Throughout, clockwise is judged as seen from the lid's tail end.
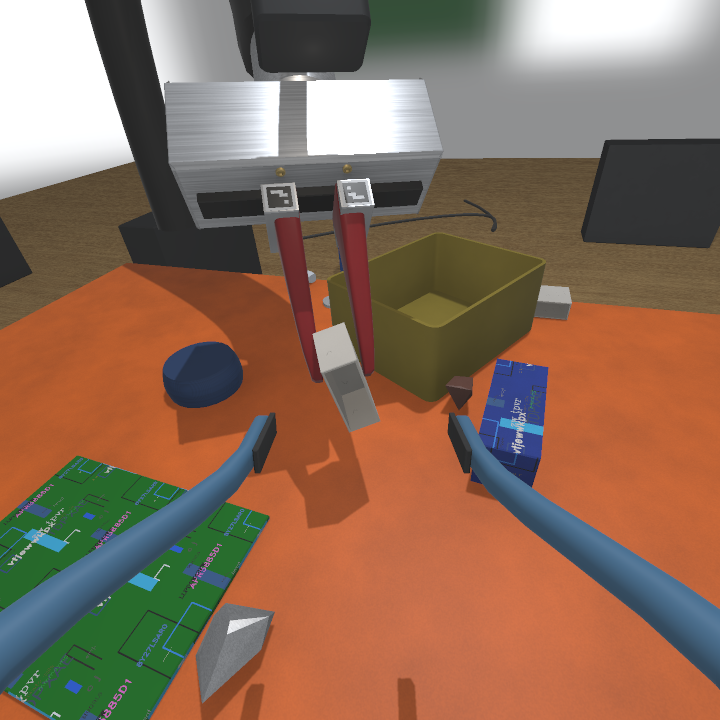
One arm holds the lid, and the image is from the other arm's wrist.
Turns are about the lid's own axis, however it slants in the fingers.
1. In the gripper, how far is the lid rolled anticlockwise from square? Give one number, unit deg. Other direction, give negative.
-16
